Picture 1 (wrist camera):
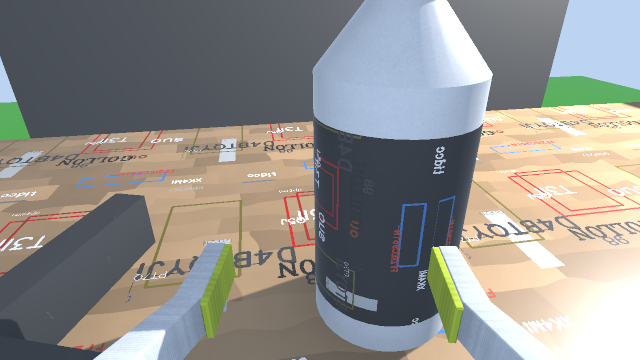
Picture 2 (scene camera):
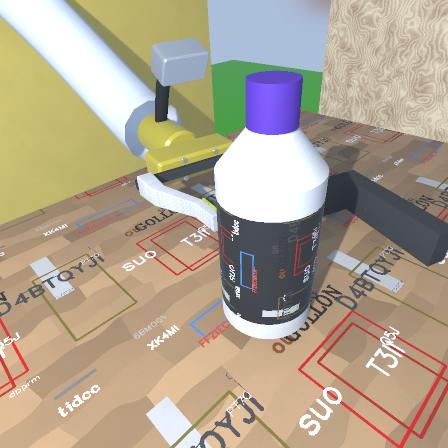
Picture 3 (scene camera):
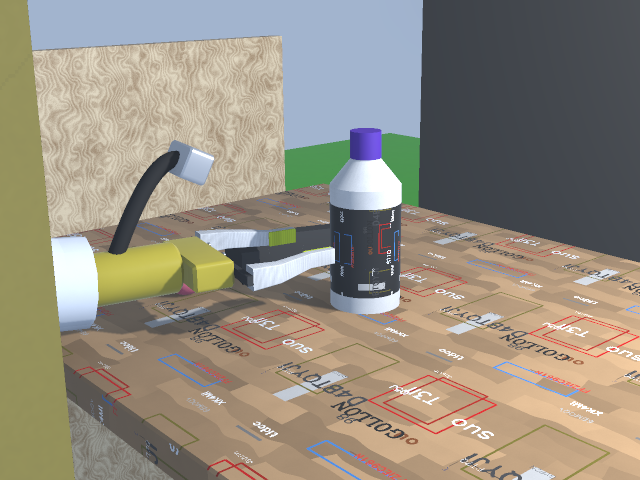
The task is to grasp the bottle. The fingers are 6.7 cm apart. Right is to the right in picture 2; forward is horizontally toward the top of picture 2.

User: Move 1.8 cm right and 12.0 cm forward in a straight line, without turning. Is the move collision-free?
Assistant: Yes
